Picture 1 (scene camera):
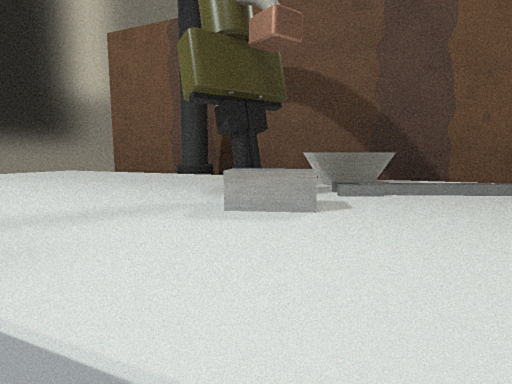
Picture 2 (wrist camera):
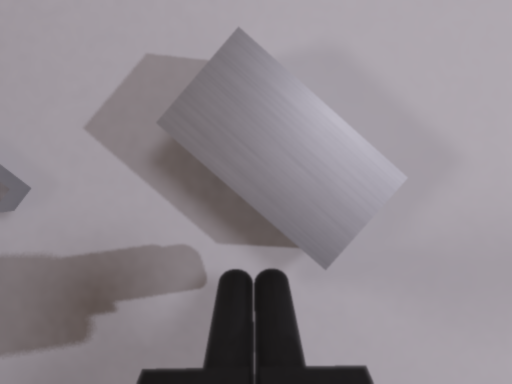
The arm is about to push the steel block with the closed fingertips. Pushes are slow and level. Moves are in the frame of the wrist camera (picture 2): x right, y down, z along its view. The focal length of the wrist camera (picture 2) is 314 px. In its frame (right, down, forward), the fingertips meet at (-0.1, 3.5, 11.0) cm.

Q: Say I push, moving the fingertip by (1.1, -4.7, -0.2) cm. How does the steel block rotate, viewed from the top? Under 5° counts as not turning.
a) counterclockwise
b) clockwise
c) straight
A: a

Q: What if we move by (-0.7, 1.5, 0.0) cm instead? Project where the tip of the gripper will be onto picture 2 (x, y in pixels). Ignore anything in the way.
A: (233, 333)

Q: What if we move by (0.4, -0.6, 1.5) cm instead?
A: (264, 263)

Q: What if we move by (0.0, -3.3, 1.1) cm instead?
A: (253, 196)
